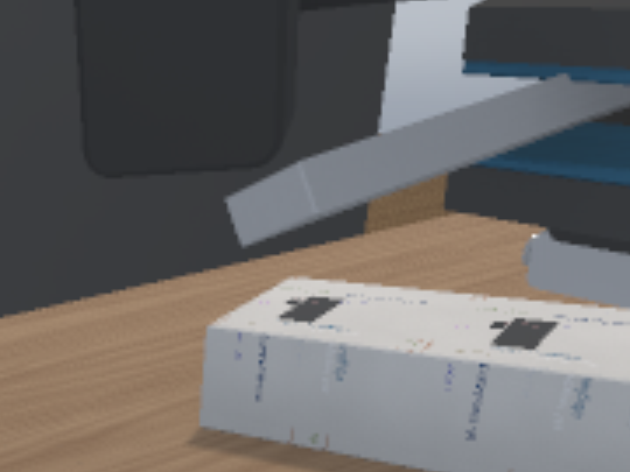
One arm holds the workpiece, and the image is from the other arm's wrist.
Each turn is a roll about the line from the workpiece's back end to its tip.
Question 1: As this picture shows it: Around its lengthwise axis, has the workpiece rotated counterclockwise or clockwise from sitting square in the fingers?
counterclockwise
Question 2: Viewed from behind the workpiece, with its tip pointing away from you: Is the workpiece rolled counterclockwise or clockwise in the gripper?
clockwise
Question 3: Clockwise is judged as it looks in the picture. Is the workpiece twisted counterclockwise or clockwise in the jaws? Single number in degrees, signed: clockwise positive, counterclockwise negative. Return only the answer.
-29
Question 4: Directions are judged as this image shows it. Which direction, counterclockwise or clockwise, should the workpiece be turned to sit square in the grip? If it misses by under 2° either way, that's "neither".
clockwise
